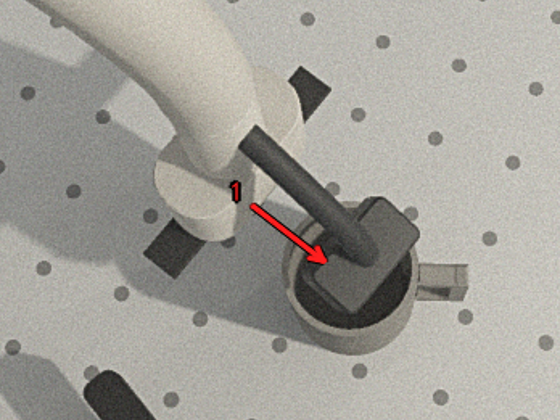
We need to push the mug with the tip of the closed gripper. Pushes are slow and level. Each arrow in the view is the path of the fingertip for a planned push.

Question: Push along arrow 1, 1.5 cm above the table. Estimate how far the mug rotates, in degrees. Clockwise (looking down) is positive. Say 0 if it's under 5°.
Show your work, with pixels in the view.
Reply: The push goes from (253, 206) to (323, 260).
In the view, it goes mostly right.
The center of mass is at (363, 283). Projected to the push's height, it's at (363, 290).
The push's line passes through the center of mass.
Pushing right, through the center of mass, slides it with almost no turn.
Answer: 0
